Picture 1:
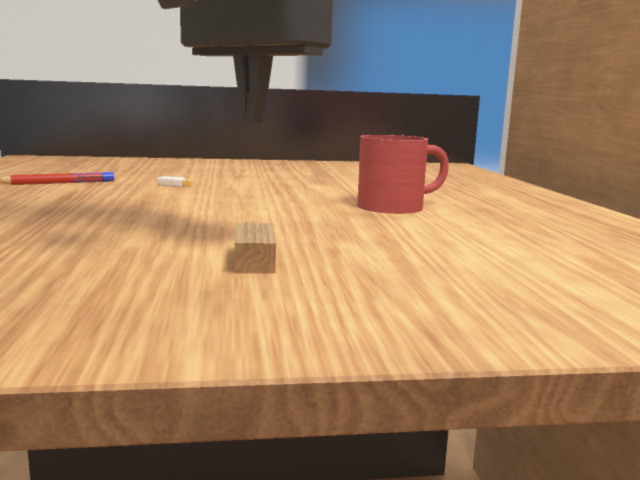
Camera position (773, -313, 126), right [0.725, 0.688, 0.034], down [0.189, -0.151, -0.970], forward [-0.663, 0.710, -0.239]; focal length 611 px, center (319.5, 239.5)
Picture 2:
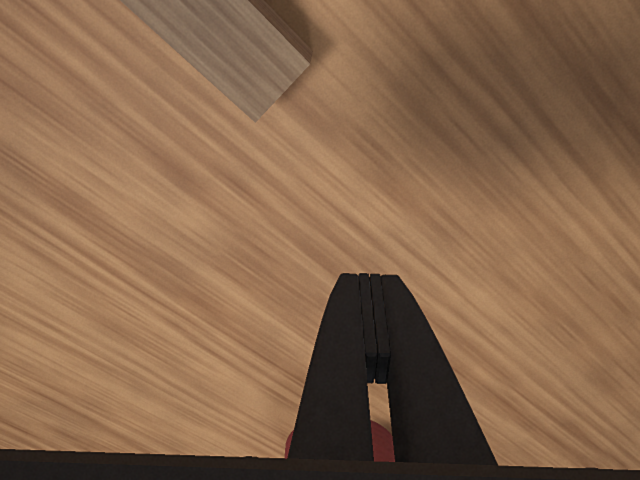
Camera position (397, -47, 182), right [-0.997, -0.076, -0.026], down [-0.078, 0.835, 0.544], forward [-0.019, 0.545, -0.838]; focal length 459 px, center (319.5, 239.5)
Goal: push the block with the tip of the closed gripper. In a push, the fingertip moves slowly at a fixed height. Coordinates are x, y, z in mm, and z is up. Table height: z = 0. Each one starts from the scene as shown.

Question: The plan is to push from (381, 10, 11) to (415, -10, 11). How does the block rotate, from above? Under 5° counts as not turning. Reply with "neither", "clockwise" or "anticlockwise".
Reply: neither

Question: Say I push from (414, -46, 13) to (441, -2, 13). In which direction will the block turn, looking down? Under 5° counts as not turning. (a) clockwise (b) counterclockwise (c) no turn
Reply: a

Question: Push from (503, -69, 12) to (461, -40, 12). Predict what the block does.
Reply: It slides along with almost no turn.

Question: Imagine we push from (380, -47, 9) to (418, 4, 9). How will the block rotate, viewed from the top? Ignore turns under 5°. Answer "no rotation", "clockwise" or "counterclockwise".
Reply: clockwise

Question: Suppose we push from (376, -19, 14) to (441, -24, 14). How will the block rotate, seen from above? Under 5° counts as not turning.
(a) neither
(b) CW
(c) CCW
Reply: b

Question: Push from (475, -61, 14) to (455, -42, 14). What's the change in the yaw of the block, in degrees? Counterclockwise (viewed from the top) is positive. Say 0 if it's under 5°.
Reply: 0

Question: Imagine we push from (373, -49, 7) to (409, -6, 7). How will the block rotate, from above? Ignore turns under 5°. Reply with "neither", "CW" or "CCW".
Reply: CW

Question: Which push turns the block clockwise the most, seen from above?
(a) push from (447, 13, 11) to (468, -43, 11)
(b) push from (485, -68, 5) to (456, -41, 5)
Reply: (a)

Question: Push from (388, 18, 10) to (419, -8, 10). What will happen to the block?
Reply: It slides along with almost no turn.

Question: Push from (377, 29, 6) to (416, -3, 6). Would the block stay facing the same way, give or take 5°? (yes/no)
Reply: yes
